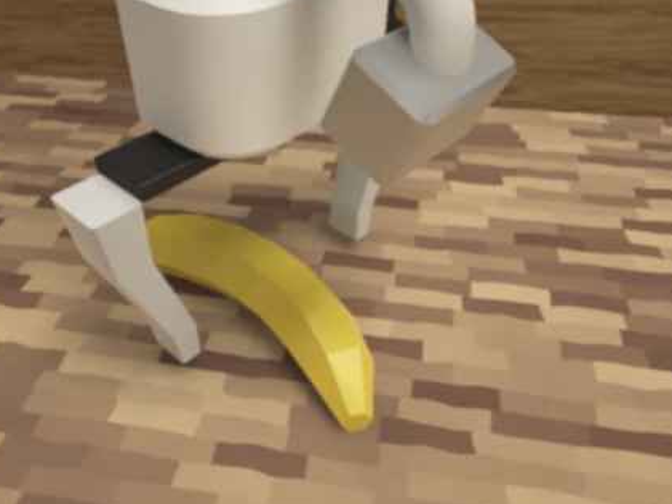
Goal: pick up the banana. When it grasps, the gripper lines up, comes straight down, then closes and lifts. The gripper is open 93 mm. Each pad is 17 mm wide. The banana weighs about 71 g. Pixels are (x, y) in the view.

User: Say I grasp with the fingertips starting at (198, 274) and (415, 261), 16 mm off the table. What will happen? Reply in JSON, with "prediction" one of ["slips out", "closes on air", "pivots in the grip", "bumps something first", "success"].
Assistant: {"prediction": "bumps something first"}
